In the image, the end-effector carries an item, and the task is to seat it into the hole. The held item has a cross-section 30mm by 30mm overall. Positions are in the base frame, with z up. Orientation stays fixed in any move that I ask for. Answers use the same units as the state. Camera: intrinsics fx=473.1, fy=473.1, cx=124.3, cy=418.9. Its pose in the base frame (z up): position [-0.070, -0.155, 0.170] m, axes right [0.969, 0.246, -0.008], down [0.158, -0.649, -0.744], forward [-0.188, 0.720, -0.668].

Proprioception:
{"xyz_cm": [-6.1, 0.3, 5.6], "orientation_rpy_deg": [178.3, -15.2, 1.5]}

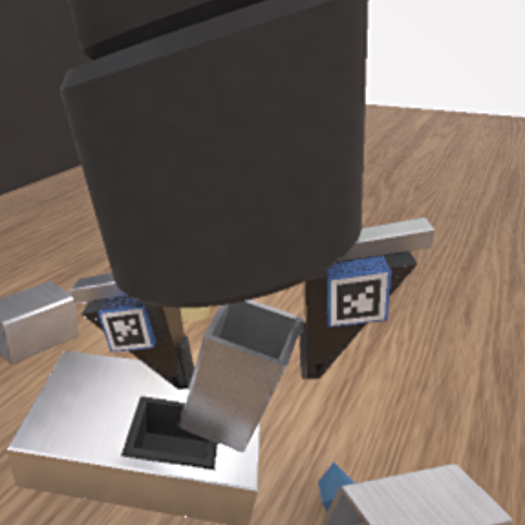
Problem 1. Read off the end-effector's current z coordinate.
5.6 cm

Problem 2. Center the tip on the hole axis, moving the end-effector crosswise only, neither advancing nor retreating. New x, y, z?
[-8.0, -0.5, 5.6]

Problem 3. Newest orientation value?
[178.3, -15.2, 1.5]

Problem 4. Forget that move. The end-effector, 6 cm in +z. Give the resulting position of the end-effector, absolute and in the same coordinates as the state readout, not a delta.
[-6.1, 0.3, 11.6]
